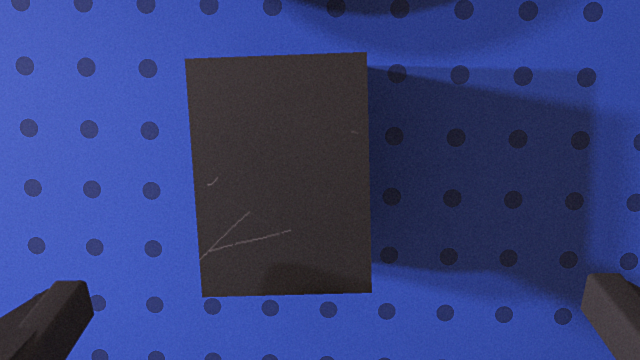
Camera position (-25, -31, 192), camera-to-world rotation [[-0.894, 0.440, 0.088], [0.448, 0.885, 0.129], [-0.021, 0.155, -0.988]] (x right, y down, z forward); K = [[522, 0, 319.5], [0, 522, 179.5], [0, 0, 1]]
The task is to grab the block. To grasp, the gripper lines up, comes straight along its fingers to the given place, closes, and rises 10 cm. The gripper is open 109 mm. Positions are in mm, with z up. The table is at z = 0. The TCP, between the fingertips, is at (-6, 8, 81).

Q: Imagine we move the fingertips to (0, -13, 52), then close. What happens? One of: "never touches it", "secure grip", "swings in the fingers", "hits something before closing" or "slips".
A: secure grip

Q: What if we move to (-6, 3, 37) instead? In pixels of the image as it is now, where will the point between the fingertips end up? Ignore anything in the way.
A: (326, 225)

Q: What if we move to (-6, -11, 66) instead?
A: (300, 207)

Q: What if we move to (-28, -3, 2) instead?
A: (374, 163)

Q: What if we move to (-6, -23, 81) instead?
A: (270, 171)
